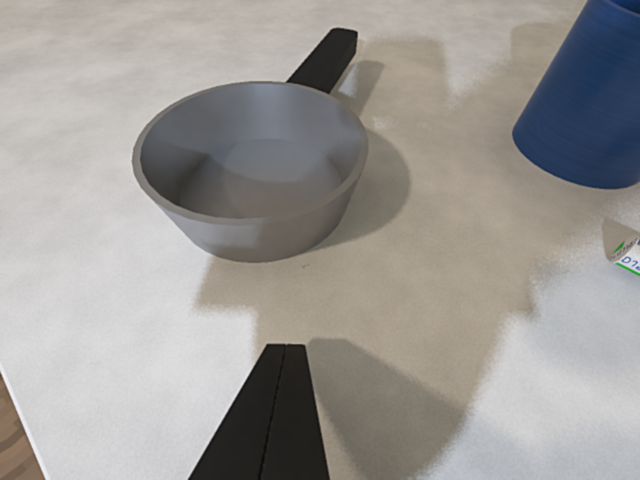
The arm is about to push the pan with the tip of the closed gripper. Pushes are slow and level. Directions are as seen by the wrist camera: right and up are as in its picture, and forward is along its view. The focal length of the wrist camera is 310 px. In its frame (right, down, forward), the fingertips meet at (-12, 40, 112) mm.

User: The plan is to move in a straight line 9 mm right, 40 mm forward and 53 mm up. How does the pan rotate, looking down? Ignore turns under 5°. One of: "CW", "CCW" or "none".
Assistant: CCW

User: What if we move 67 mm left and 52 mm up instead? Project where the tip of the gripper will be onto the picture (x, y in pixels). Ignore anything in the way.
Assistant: (101, 207)

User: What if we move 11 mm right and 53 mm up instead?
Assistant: (318, 203)
